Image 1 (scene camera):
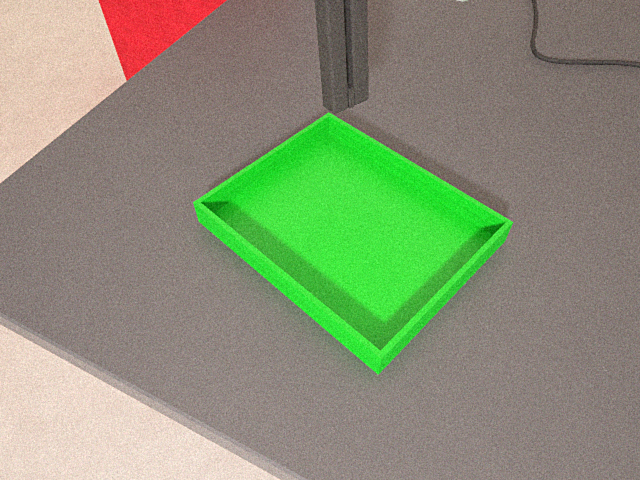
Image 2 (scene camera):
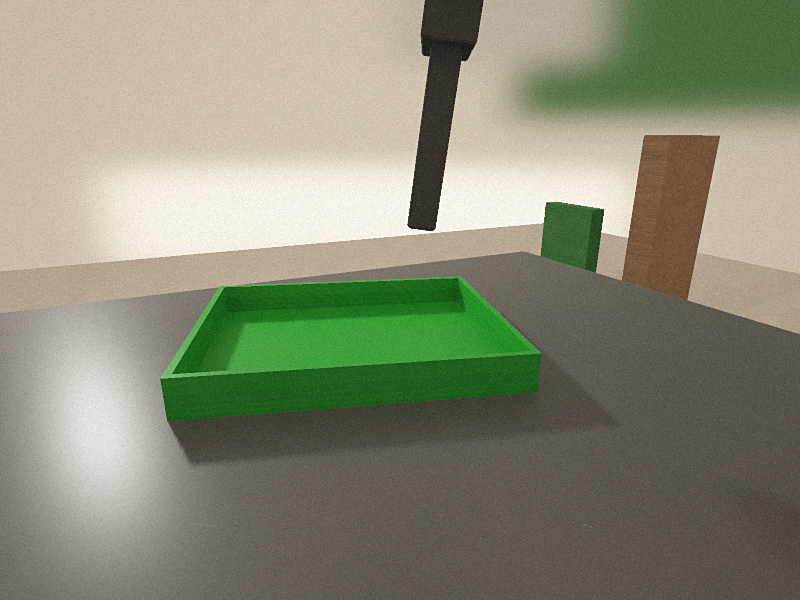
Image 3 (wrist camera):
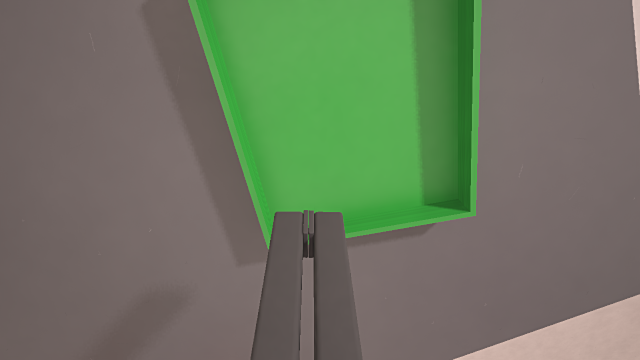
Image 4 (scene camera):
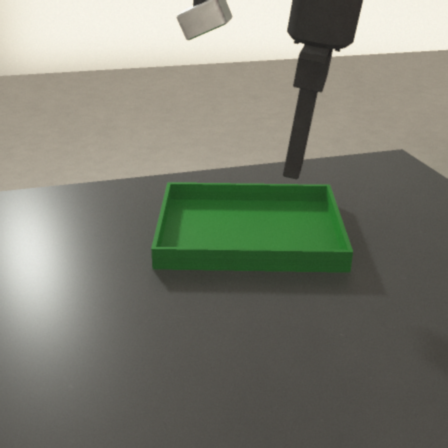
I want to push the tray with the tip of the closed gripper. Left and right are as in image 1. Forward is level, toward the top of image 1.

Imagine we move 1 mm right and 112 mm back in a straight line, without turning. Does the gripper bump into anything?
No.
